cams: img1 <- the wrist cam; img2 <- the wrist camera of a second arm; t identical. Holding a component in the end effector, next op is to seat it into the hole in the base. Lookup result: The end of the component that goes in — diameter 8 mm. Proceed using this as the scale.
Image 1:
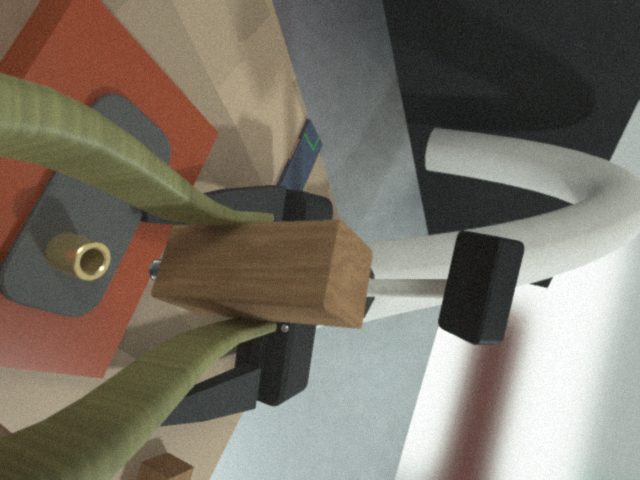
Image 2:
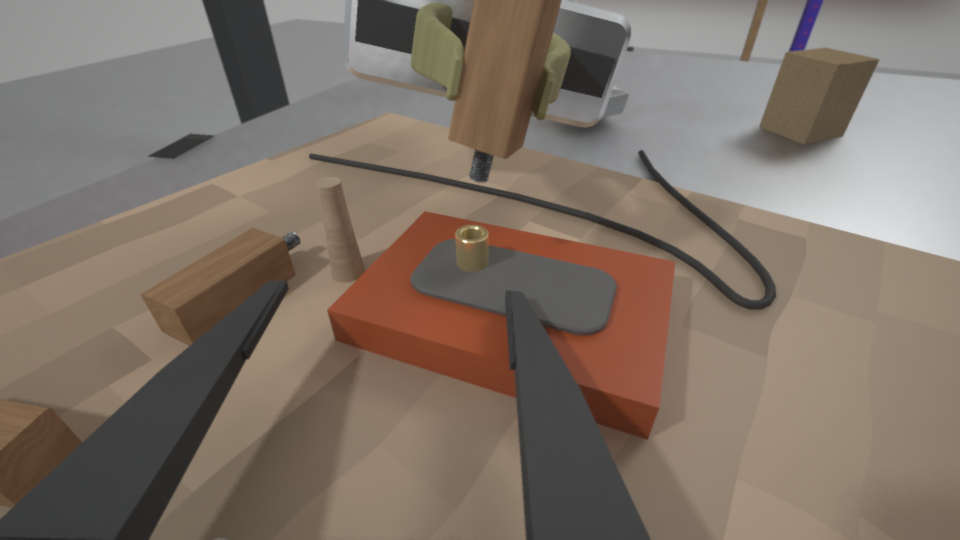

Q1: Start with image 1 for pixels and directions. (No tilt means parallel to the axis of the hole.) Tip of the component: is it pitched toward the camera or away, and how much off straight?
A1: Away, 8°
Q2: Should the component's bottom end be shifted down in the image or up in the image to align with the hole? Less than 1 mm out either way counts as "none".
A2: down
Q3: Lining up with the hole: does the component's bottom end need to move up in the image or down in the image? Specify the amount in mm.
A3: down, 4.0 mm
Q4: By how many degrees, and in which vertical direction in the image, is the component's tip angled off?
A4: 11° down
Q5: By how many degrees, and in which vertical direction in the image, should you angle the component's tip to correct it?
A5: 11° up
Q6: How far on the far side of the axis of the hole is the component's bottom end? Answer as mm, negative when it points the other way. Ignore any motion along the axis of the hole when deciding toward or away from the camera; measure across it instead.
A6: 2.4
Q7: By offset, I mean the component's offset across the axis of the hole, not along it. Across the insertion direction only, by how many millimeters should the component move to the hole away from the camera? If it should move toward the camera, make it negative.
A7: -2.4 mm
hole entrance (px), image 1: x=93, y=261
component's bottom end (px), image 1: x=157, y=270
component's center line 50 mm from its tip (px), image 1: x=279, y=274
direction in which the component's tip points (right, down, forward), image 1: [-0.87, 0.01, 0.49]
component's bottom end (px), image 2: x=478, y=179
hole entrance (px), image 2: x=471, y=232
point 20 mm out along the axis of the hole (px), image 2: x=471, y=191
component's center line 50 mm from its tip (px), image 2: x=509, y=41
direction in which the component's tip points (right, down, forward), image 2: [-0.22, 0.83, 0.52]
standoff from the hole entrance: 27.2 mm
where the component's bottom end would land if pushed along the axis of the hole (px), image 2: x=478, y=237
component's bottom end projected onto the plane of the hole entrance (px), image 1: x=103, y=252
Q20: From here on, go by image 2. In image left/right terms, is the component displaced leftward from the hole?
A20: No
